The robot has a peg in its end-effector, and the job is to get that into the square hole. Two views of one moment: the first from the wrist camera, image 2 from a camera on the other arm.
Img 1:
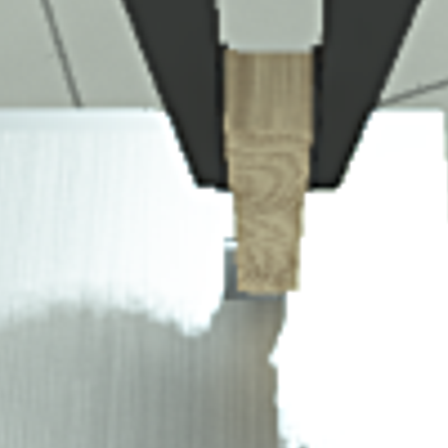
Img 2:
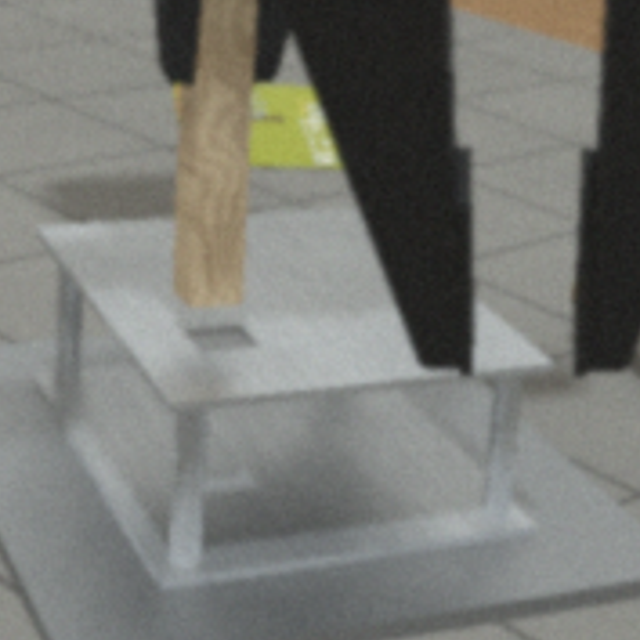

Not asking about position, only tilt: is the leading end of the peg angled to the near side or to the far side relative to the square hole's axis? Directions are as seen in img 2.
Near side
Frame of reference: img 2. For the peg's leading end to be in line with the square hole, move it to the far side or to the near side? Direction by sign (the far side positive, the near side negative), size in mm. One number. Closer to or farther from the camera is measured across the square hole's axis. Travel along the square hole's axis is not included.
-0.6
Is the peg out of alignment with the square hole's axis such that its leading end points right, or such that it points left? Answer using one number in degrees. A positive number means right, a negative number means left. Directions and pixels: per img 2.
+1
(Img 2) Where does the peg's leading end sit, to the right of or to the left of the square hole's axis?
Left
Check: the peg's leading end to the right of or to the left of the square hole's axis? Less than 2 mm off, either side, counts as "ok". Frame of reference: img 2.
Left
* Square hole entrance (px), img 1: [254, 268]
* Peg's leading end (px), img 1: [269, 262]
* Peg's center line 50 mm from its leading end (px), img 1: [268, 142]
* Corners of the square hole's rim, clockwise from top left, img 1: [222, 237], [286, 238], [286, 299], [221, 299]
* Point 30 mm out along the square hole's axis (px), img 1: [252, 194]
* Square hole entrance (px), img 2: [222, 338]
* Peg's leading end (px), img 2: [207, 297]
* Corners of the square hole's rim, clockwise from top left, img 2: [183, 329], [240, 324], [261, 346], [202, 352]
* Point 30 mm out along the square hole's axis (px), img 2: [232, 168]
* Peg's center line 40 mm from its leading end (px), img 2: [217, 64]
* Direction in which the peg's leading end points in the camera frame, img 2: [-0.07, 0.97, 0.22]
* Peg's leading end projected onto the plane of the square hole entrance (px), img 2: [205, 335]
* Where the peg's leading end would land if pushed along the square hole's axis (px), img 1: [269, 277]
